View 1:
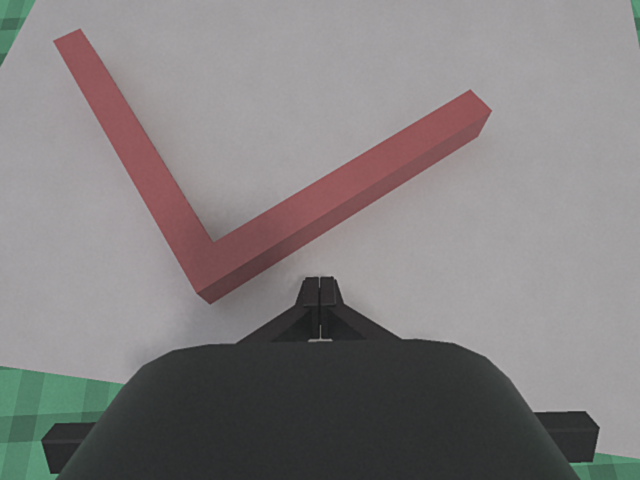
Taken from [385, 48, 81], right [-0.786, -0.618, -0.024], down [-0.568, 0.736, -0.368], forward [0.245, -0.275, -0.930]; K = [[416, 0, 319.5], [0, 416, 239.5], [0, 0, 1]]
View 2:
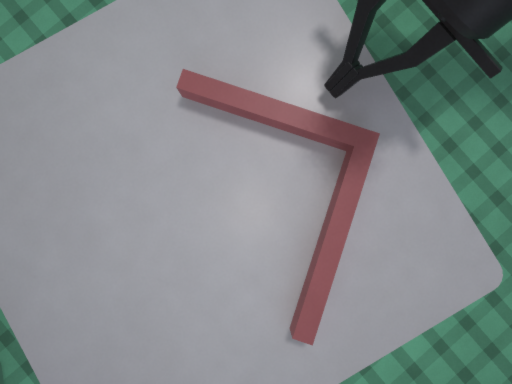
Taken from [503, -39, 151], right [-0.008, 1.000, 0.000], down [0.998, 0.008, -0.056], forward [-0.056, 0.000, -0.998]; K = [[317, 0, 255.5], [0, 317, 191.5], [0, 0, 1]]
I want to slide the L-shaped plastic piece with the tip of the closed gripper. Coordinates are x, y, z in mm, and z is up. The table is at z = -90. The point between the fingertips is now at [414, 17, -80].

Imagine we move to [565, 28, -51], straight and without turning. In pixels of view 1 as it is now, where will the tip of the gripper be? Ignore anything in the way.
[15, 75]

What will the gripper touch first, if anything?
The L-shaped plastic piece
